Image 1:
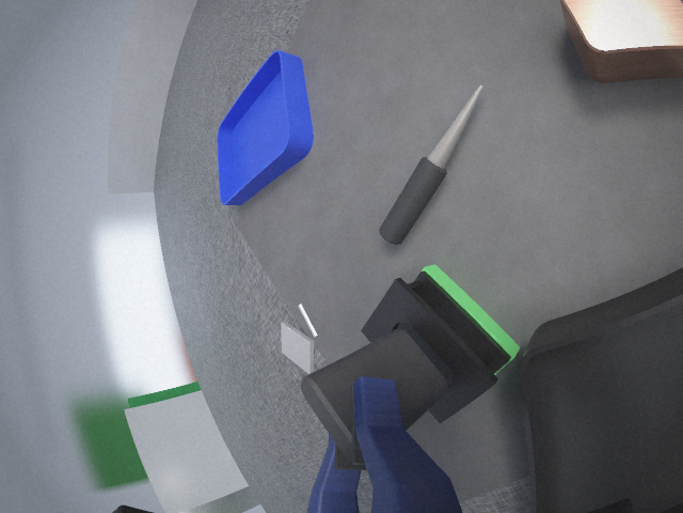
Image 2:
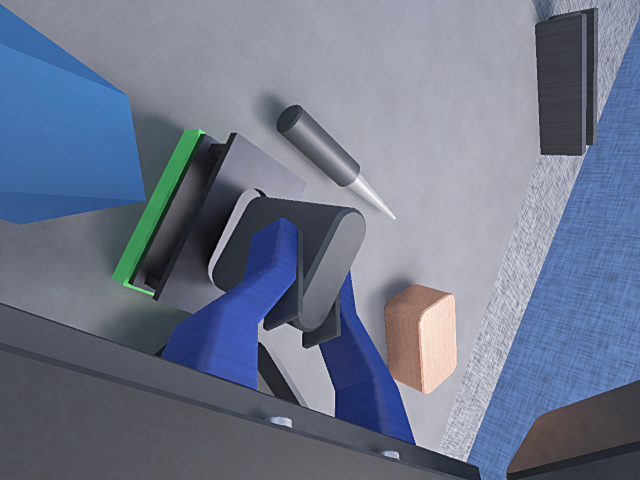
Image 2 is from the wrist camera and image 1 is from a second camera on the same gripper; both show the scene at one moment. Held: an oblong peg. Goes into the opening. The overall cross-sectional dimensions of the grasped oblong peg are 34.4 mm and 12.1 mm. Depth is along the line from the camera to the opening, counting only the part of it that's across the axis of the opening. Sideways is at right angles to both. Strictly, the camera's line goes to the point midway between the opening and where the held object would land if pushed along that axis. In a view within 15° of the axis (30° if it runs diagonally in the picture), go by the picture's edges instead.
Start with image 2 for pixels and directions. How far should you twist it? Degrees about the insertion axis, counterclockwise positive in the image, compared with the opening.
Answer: +4
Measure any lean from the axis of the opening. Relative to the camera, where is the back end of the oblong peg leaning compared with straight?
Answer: Toward the camera
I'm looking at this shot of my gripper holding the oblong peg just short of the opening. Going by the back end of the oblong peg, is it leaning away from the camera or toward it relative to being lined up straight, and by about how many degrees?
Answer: Toward the camera, 5°
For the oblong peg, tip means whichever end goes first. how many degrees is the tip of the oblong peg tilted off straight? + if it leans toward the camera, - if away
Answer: -5°
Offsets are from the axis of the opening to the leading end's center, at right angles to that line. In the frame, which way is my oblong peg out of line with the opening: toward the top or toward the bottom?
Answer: bottom
